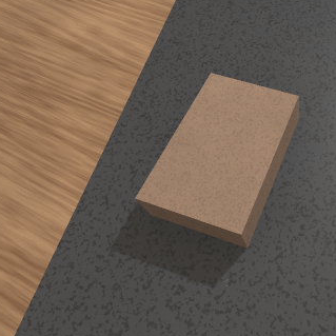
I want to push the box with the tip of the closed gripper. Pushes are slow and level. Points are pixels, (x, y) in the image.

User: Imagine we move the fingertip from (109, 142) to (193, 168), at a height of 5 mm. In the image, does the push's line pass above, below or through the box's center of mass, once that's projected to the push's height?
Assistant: Below it

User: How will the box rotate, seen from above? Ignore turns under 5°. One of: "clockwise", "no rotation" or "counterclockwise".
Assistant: counterclockwise
